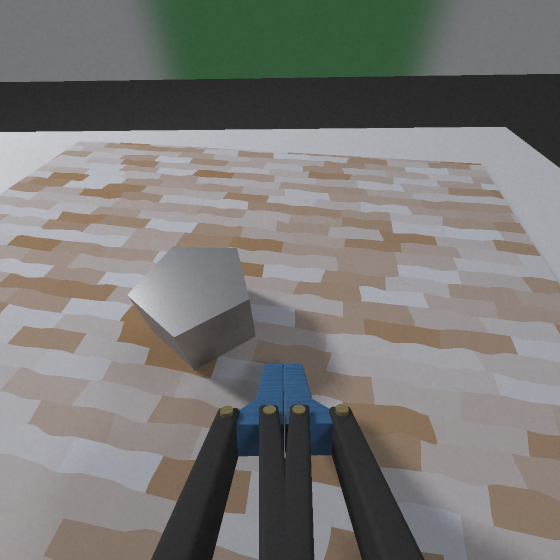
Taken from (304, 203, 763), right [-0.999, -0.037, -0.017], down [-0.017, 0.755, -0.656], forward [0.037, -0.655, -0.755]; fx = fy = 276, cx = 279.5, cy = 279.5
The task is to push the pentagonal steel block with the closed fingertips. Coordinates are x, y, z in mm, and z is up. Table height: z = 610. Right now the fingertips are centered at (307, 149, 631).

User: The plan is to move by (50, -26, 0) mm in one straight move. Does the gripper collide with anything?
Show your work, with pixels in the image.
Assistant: Path of the gripper's tip: (283, 375) to (195, 327)
Height above the table: 21 mm to 21 mm
After 34 mm, a finger hits the pentagonal steel block at (209, 335).
Answer: Yes
